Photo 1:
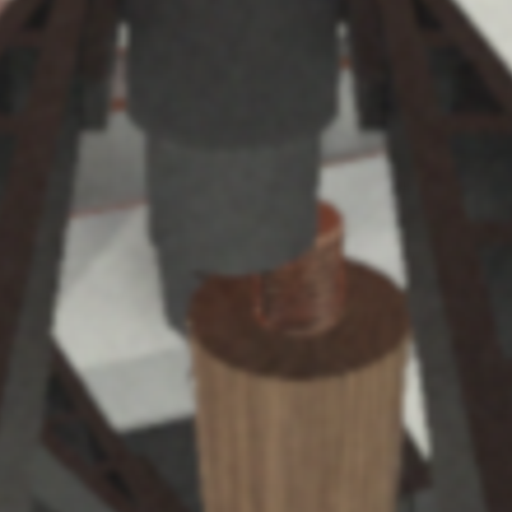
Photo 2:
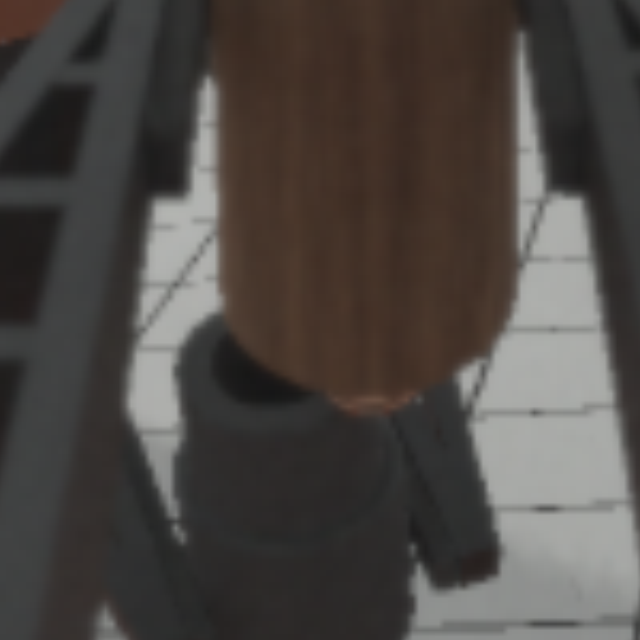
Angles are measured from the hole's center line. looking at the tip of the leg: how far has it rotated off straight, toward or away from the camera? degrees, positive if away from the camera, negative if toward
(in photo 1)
-5°
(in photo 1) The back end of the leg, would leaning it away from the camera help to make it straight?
No
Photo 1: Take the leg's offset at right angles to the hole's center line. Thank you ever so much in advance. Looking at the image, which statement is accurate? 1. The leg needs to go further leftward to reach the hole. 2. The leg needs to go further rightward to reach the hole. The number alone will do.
1
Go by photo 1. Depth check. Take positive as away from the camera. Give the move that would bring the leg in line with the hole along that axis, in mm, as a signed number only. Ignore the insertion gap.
-4.6
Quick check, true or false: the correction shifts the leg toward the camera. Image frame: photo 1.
True
